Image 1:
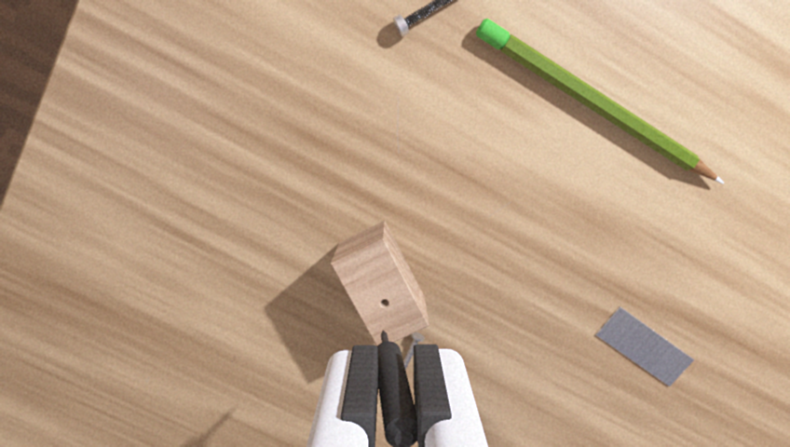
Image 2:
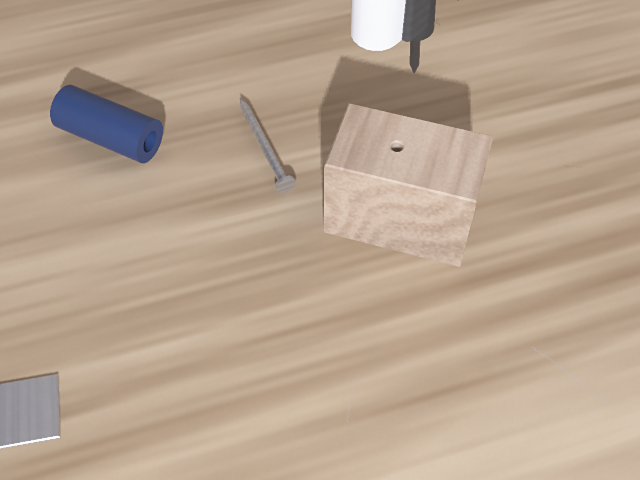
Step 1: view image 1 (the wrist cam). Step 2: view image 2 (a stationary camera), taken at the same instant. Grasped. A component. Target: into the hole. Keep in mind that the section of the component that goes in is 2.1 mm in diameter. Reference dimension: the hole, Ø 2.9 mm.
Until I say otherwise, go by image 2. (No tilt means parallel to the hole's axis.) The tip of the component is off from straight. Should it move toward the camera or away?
toward

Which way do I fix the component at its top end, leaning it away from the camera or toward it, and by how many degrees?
Away from the camera, 4.8°

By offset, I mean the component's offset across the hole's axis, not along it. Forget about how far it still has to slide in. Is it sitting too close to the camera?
Yes

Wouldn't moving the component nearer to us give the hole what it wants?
No

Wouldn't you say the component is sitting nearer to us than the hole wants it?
Yes

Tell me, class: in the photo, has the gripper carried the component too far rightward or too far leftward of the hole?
It has carried it too far rightward.

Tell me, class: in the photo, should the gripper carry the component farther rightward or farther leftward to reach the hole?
It should carry it farther leftward.

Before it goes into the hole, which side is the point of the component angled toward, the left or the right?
It's angled toward the right.

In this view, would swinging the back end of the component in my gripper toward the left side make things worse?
Yes

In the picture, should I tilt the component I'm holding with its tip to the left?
Yes
